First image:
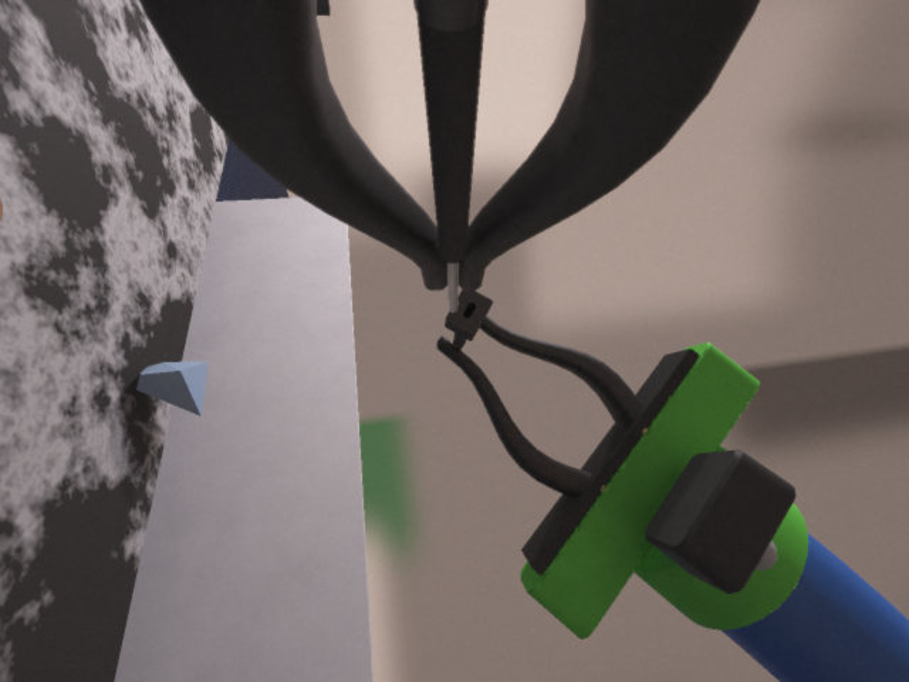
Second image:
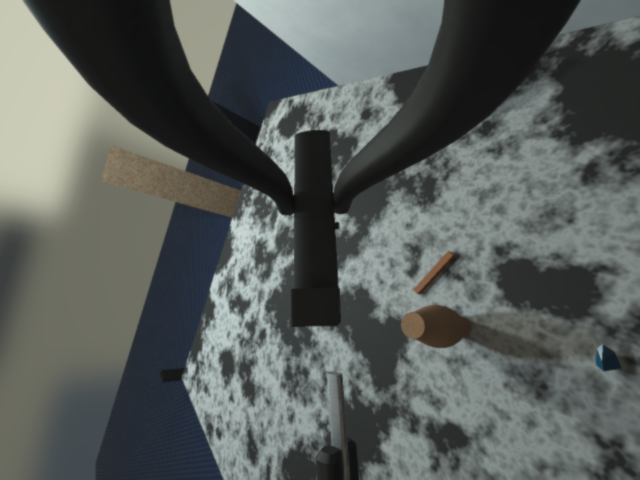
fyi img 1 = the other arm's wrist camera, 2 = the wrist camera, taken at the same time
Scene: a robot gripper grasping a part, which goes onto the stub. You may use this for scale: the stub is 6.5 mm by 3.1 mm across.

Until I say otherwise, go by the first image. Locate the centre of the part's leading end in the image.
(469, 310)
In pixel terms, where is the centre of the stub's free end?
(453, 303)
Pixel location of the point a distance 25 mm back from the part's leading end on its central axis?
(465, 323)
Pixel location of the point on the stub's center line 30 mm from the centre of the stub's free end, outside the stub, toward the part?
(453, 320)
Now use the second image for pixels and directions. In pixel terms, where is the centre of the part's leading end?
(316, 324)
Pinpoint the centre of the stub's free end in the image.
(334, 373)
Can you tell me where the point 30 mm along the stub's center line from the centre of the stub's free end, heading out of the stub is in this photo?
(329, 292)
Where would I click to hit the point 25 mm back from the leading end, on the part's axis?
(315, 258)
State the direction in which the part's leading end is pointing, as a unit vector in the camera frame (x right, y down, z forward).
[0.03, 0.98, -0.19]
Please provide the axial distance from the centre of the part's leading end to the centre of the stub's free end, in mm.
18.4
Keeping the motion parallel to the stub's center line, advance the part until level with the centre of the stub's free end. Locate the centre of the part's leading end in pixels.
(320, 377)
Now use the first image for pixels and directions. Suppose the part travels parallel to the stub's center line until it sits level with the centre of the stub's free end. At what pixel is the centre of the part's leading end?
(471, 298)
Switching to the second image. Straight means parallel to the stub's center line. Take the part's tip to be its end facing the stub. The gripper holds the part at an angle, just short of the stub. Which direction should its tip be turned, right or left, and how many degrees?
Right, 2 degrees
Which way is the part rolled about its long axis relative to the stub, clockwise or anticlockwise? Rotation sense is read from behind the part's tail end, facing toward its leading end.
anticlockwise
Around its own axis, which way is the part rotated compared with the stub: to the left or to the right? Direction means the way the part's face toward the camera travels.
right
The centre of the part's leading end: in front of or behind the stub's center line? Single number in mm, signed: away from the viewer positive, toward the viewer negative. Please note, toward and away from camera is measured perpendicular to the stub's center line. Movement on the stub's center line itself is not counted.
-4.0
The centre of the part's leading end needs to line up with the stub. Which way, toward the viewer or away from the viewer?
away
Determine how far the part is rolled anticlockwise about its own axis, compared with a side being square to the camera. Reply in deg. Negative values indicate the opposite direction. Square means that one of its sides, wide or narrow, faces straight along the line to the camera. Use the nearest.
-10
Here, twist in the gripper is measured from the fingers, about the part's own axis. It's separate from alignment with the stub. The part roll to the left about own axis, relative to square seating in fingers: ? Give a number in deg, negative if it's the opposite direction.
10
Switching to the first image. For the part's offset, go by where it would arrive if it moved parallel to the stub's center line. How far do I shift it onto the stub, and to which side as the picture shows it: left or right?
6.5 mm to the left
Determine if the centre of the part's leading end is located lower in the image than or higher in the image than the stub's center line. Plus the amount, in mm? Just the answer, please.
1.8 mm higher
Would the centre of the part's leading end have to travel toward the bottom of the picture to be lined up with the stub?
yes
